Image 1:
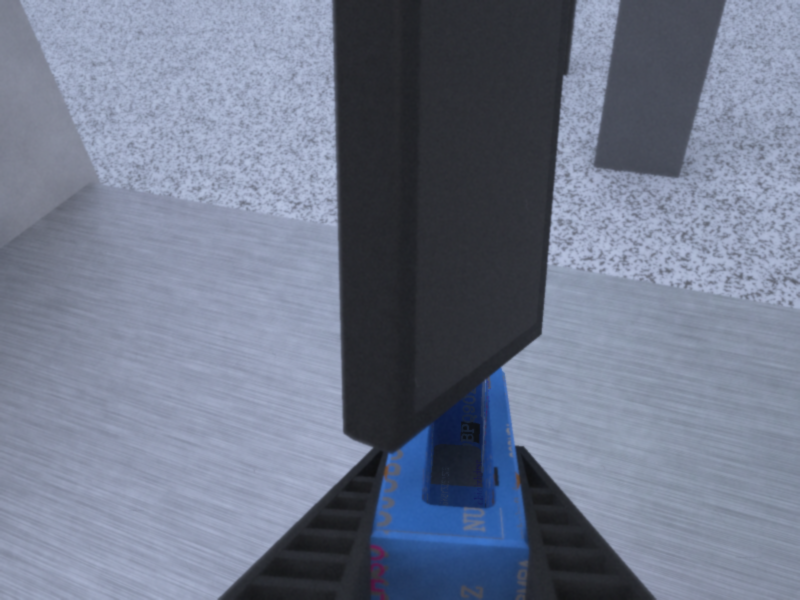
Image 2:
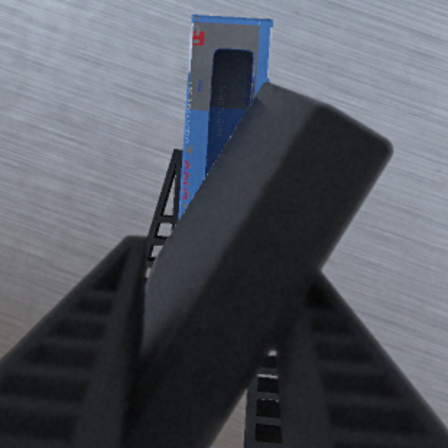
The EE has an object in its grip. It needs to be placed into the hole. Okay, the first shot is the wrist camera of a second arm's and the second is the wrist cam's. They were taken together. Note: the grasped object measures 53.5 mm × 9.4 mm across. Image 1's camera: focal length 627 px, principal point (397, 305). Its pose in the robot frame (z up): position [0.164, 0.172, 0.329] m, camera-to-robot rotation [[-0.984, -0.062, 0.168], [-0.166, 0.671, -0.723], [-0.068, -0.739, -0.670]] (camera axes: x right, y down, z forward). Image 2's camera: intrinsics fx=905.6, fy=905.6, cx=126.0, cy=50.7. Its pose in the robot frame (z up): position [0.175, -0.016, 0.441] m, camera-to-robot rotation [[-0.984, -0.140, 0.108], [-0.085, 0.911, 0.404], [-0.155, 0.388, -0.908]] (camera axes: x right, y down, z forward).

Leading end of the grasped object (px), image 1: (459, 381)
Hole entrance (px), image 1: (459, 414)
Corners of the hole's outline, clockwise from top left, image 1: (436, 354), (485, 356), (496, 509), (419, 504)
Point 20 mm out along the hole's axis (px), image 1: (464, 311)
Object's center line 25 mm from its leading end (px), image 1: (464, 237)
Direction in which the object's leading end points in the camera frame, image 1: [-0.01, 0.95, 0.32]
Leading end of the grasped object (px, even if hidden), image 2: (224, 182)
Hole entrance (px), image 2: (227, 155)
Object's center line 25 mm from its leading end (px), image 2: (224, 196)
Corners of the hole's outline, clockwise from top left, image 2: (213, 47), (256, 50), (242, 264), (199, 261)
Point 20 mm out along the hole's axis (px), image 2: (228, 164)
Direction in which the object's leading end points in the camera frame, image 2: [0.11, 0.02, 0.99]
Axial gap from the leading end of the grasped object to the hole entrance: 9 mm
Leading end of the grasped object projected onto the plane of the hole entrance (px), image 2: (224, 177)
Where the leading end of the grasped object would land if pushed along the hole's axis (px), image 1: (457, 429)

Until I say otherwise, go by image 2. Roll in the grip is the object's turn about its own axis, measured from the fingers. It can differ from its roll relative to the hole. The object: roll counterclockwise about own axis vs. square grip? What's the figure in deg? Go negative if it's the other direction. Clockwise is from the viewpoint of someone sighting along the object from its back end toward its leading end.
-28

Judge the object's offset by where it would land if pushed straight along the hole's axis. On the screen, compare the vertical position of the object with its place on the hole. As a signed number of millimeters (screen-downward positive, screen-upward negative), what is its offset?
+6 mm

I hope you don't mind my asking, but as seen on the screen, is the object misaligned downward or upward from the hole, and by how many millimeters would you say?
Downward, 6 mm

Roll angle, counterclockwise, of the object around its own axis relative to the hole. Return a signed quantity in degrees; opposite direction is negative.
-28

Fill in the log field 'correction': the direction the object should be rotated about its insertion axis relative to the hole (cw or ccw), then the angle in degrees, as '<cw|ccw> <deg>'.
ccw 28

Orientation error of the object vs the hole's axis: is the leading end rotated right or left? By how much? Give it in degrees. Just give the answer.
0°

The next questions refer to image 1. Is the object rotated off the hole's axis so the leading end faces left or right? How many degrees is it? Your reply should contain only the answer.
0°

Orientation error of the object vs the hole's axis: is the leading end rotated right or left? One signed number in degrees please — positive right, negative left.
0
